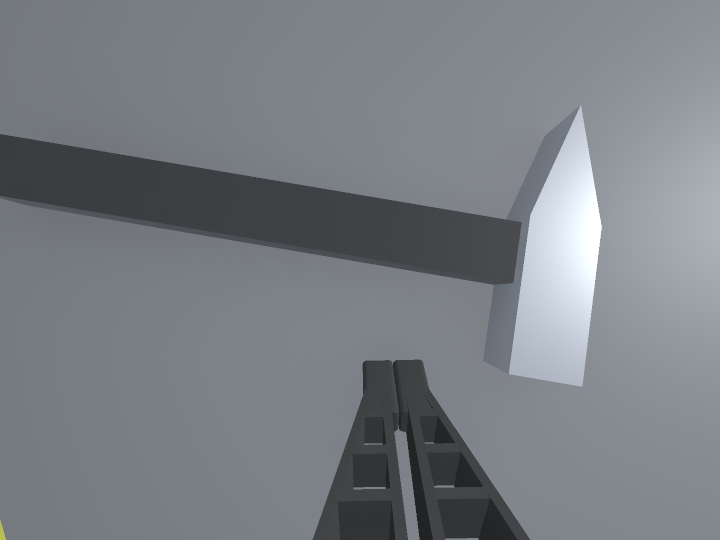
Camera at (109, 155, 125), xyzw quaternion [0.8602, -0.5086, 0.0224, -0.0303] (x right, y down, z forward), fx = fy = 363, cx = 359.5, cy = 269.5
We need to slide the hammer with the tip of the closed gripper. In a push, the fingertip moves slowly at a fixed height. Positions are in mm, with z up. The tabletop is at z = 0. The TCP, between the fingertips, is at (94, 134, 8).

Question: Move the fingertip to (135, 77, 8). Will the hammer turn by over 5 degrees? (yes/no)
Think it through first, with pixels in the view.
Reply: The push goes from (392, 369) to (611, 342).
In the view, it goes mostly right.
The center of mass is at (506, 261).
The push's line passes below the center of mass.
Pushing right, below the center of mass, turns it counterclockwise.
Answer: yes

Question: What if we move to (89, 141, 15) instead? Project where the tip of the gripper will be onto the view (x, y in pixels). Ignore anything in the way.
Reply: (368, 379)

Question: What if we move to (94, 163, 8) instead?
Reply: (312, 325)

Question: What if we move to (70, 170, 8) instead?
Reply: (256, 384)

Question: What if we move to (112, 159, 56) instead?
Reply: (349, 270)

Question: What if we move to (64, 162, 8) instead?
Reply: (268, 411)
